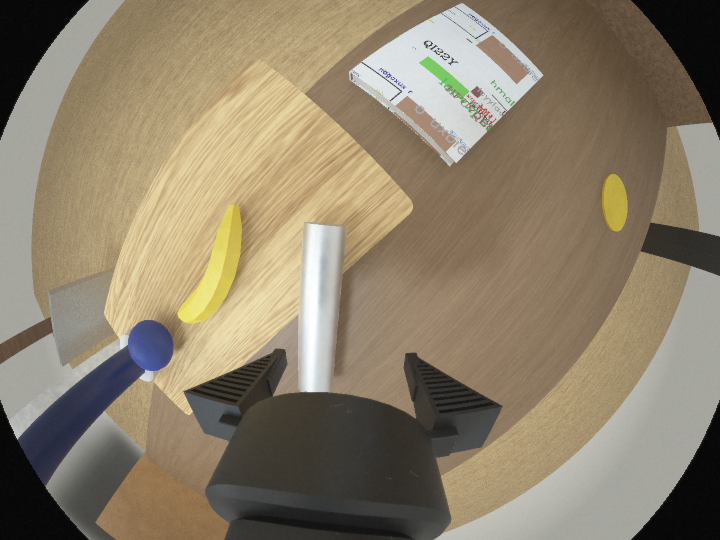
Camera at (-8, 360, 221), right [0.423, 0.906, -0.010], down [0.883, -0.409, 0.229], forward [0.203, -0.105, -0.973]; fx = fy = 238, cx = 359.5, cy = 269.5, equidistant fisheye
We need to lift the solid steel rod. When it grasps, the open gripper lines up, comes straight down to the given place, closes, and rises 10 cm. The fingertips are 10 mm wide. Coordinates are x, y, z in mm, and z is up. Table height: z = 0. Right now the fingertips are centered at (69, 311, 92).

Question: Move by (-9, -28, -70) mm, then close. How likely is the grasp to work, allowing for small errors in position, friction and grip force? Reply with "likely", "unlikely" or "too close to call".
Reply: too close to call
